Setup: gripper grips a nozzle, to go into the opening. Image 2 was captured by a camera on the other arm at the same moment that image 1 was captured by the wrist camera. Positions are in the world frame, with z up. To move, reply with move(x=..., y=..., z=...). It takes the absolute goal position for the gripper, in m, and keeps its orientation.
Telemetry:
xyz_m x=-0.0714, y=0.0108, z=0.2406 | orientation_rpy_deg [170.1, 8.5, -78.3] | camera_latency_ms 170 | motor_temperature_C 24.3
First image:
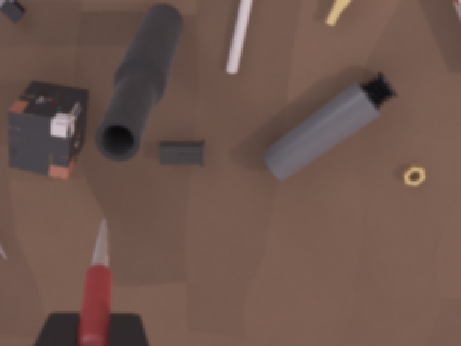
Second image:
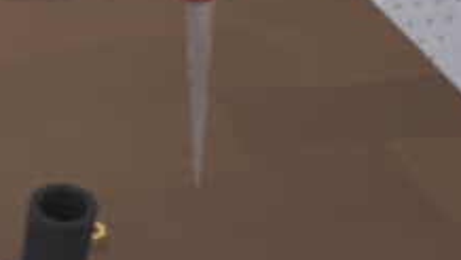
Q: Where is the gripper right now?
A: x=-0.0714, y=0.0108, z=0.2406
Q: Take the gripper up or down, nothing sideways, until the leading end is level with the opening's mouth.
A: move(x=-0.0714, y=0.0108, z=0.2355)
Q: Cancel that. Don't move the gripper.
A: move(x=-0.0714, y=0.0108, z=0.2406)
